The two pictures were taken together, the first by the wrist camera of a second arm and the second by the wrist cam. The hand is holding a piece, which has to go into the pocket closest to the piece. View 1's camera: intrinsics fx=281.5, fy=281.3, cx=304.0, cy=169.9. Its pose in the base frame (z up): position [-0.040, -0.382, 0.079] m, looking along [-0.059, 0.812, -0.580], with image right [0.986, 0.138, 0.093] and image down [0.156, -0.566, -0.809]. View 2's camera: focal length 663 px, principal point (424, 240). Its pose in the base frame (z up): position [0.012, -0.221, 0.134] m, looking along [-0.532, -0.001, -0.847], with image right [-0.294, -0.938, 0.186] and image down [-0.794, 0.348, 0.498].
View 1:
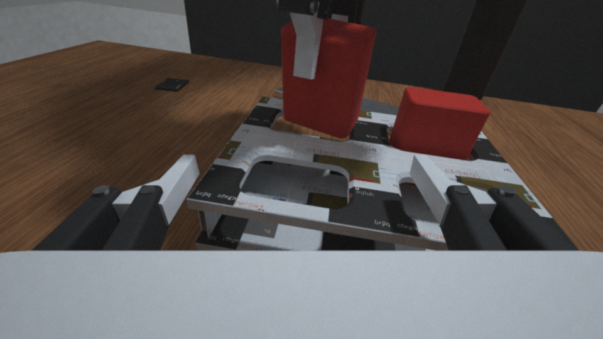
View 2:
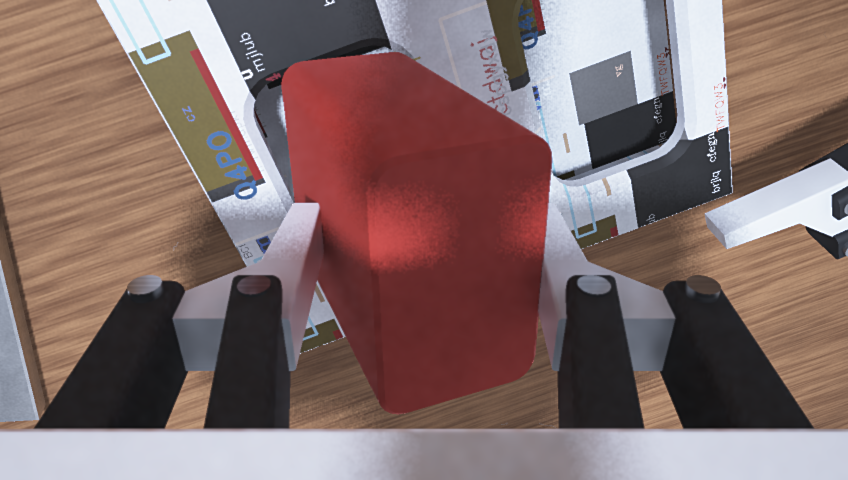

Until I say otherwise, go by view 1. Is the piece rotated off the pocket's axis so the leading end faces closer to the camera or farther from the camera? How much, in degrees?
Farther, 11°
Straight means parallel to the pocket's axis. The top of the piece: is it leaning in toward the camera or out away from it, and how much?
In toward the camera, 11 degrees
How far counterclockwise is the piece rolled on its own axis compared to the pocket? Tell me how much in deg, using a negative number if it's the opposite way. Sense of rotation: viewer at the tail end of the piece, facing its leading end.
-17
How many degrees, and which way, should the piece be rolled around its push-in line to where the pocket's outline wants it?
17° counterclockwise.
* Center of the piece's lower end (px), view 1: (320, 118)
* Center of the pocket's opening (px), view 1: (312, 123)
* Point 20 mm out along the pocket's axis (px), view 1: (315, 93)
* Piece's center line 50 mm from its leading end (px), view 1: (328, 39)
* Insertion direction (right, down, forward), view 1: [-0.09, 0.81, 0.58]
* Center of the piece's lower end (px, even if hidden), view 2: (354, 158)
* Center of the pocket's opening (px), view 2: (361, 171)
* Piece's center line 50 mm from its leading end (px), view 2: (449, 269)
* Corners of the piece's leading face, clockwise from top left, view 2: (282, 66), (408, 53), (412, 233), (304, 255)
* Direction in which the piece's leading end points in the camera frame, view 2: [-0.38, -0.44, 0.81]
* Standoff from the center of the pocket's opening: 4 mm
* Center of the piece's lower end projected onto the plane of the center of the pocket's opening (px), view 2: (352, 151)
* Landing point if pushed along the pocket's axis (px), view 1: (320, 124)
